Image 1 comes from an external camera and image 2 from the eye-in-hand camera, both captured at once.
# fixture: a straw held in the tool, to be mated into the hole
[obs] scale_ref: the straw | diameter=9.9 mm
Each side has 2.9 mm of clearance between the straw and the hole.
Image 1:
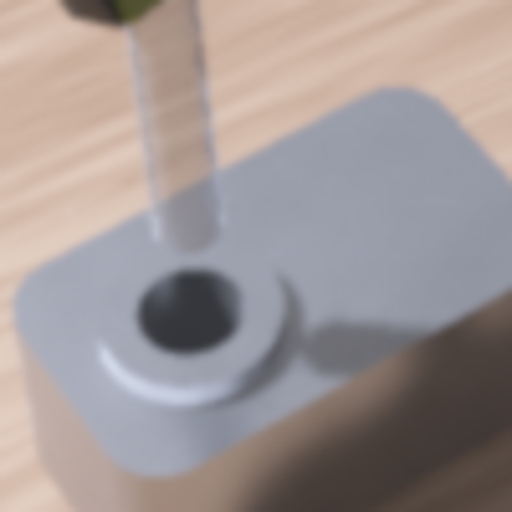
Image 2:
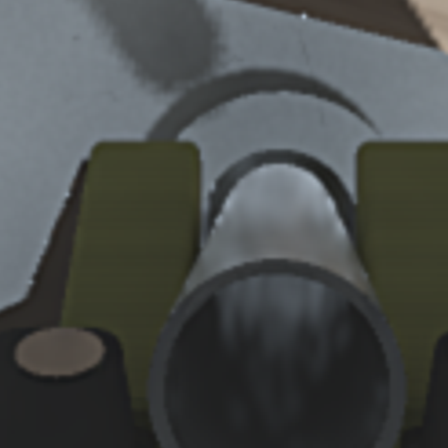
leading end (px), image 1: (189, 225)
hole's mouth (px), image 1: (190, 311)
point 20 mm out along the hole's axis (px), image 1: (179, 220)
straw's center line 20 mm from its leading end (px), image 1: (176, 129)
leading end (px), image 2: (279, 219)
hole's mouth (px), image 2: (279, 228)
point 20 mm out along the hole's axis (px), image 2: (279, 242)
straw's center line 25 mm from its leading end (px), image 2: (278, 238)
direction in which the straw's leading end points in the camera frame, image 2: [0.00, 0.07, 1.00]
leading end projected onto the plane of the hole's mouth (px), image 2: (279, 207)
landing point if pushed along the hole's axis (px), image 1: (200, 318)
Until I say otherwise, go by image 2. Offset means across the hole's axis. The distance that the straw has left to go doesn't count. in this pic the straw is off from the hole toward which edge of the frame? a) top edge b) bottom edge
a
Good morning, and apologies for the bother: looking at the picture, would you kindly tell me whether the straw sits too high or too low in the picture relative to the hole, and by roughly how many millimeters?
Too high, by 2 mm
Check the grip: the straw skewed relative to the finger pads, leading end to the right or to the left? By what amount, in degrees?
0°
